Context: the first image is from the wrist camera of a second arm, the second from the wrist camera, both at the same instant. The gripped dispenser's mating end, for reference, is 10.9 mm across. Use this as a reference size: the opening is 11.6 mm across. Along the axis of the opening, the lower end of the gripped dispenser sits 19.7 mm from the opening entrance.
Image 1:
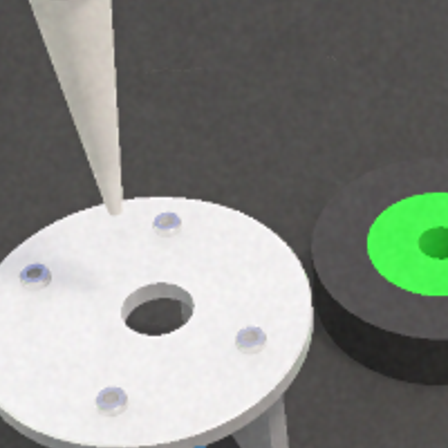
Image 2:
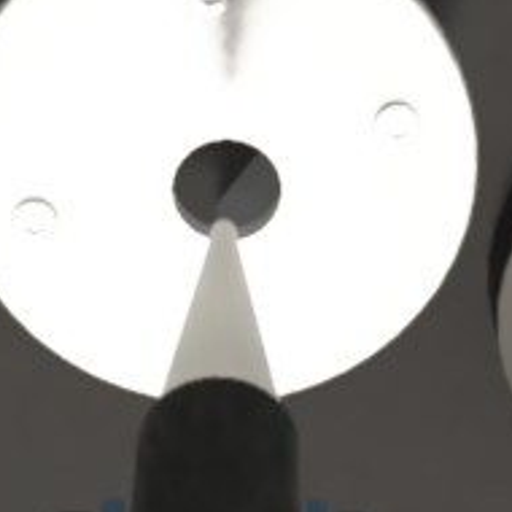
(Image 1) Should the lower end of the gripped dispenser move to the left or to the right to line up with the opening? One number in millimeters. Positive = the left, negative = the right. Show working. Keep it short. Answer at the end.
Leading end at (115,211), opening at (157,308)
Gap along the axis ≈ 19.7 mm
Pushed straight in, it lands at (134,302)
Its miss has a component of 21.4 px to the left
Scale that way ≈ 6.42 px/mm
Offset = 21.4 / 6.42 = 3.3 mm
Final answer: -3.3
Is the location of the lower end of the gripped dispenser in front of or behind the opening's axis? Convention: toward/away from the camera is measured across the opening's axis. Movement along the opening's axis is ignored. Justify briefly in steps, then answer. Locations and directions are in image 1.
Image 1: leading end at (115,211), opening at (157,308)
Image 2: leading end at (223,230), opening at (226,190)
Let g be the gap along the axis, d the offset away from image 1's camera, and s the offset to the right in image 1
s ≈ -3.3 mm
In image 1 it looks 15.4 mm out along the axis: 0.7 g + 0.72 d + 0.01 s = 15.4
In image 2 it looks 3.7 mm out along the axis: 0.38 g - 0.58 d + 0.72 s = 3.7
Solving: g = 19.6 mm, d = 2.4 mm
Final answer: behind
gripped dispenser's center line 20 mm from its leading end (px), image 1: (93,104)
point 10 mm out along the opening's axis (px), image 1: (149,264)
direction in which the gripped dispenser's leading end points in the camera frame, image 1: [0.00, 0.67, 0.74]
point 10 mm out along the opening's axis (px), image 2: (225,229)
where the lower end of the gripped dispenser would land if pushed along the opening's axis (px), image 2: (225,153)
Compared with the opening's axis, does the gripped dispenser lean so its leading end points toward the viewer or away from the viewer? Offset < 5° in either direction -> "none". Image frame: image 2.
none
